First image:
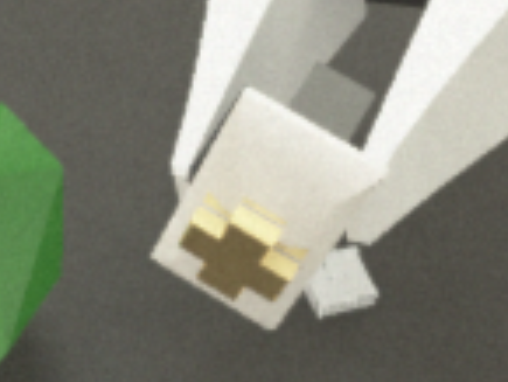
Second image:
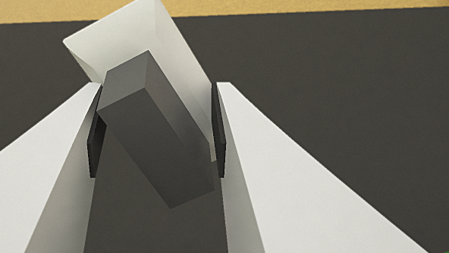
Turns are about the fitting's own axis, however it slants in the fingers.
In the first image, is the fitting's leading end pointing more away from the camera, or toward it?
toward
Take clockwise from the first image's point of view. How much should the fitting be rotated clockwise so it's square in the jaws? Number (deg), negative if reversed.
-29.5
